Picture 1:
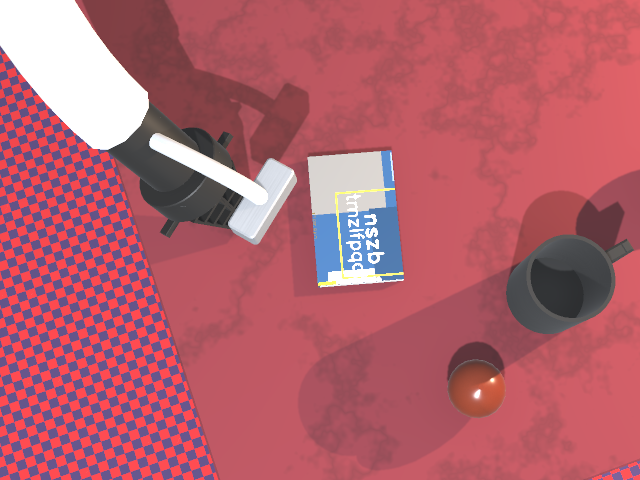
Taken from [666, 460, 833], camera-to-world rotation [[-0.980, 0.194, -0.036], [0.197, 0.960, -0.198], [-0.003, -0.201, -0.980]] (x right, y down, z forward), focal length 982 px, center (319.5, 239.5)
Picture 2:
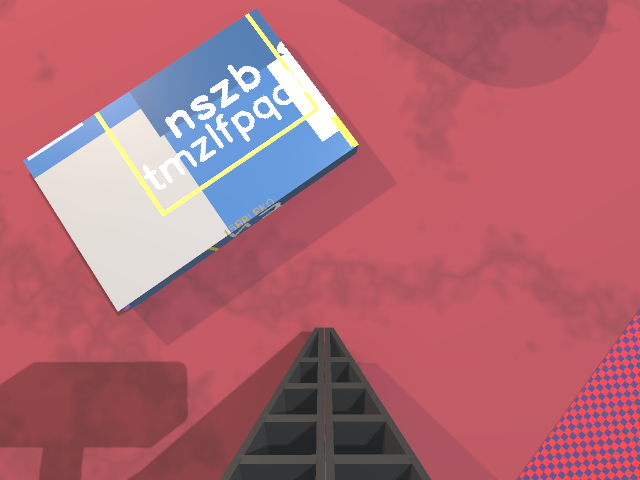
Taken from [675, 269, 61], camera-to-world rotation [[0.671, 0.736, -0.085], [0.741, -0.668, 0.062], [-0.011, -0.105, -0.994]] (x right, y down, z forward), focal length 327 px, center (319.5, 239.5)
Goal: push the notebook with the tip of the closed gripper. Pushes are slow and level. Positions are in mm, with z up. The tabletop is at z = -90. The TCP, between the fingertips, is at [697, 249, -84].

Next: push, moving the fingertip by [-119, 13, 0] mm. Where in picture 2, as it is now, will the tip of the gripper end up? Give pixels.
[173, 127]

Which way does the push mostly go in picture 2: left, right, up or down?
up

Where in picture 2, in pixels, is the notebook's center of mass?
[195, 156]

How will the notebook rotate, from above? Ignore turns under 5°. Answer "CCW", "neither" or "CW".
neither

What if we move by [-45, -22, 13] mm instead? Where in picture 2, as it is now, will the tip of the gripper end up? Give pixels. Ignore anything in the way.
[207, 301]

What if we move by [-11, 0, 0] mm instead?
[307, 324]
